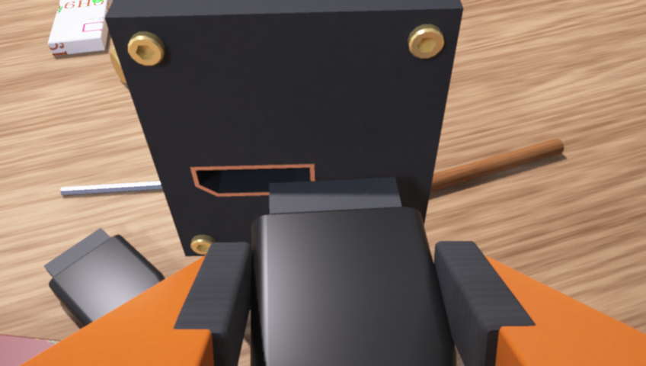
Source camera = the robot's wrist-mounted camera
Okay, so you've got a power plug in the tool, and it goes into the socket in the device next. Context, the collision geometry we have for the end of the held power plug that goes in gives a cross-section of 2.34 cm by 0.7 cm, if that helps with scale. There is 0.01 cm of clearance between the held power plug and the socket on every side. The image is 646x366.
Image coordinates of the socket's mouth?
(254, 180)
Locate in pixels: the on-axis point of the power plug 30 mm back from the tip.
(349, 338)
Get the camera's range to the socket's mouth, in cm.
11.6 cm
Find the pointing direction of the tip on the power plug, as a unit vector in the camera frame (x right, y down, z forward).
[-0.08, -0.73, 0.68]
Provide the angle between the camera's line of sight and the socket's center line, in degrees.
46 deg
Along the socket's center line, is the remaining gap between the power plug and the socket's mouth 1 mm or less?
No
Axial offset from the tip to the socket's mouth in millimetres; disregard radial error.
9.7 mm
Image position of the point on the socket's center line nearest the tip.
(251, 216)
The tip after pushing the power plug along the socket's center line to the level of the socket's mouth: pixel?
(330, 156)
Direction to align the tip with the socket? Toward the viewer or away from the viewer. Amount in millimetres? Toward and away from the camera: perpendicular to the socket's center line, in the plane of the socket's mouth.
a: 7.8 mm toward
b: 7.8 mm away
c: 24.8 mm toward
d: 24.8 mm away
b
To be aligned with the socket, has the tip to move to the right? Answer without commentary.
No
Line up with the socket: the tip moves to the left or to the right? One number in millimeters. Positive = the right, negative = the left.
-15.5
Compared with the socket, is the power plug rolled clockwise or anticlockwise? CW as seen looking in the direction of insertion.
Clockwise
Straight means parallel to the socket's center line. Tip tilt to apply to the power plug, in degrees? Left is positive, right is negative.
-4°
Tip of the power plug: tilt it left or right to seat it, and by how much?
Right by 4°
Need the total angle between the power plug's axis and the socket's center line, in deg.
4 deg
